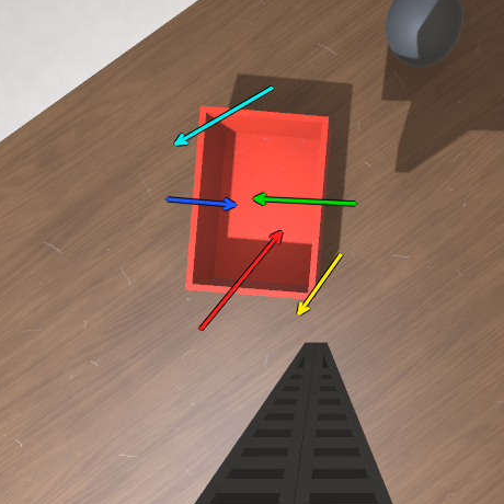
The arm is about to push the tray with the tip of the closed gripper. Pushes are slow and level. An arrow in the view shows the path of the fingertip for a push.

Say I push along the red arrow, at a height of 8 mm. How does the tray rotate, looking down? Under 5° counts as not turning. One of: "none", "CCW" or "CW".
CCW
